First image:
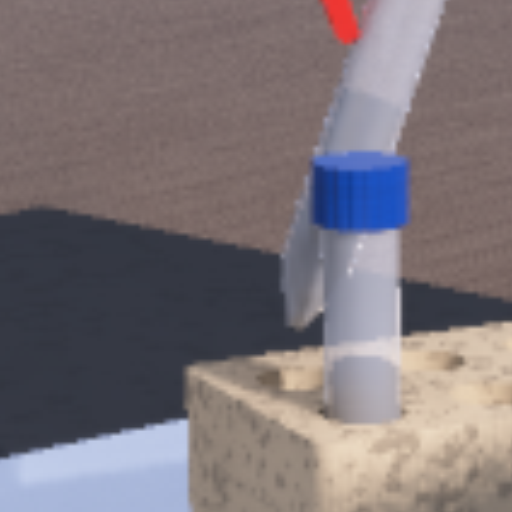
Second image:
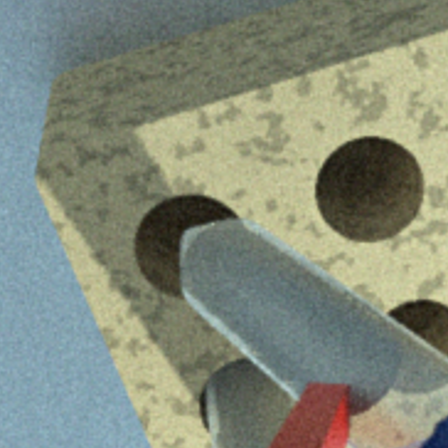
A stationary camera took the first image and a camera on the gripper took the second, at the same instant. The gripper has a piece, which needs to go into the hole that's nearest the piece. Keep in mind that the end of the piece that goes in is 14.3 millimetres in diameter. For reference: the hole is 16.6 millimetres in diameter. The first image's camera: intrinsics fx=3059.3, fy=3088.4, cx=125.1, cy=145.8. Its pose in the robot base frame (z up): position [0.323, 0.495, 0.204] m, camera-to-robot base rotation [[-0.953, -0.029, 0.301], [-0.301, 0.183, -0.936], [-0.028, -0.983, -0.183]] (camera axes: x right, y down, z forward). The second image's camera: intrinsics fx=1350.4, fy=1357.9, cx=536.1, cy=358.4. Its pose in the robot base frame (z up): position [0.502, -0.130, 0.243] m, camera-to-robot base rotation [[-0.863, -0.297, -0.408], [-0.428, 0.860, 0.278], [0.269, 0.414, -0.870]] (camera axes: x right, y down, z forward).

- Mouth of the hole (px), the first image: (299, 378)
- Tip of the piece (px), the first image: (294, 327)
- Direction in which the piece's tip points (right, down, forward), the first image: [-0.31, 0.94, 0.15]
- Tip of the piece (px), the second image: (193, 239)
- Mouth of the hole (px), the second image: (192, 248)
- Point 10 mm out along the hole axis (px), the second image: (195, 272)
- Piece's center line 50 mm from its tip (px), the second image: (367, 377)
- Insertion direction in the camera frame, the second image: [-0.27, -0.41, 0.87]
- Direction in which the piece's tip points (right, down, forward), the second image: [-0.58, -0.38, 0.72]
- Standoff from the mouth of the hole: 9 mm
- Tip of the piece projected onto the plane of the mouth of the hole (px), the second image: (190, 218)
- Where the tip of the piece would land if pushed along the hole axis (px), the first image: (295, 372)
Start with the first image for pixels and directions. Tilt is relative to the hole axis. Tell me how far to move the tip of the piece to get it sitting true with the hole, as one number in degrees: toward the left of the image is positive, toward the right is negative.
-20°
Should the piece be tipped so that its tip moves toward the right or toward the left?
Its tip should move toward the right.
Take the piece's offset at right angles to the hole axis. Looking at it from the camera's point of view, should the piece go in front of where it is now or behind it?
front
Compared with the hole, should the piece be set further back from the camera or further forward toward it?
Further forward
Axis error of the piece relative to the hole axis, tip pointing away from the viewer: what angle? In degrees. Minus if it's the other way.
-3
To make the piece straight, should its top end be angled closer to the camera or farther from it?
It should be angled closer to the camera.
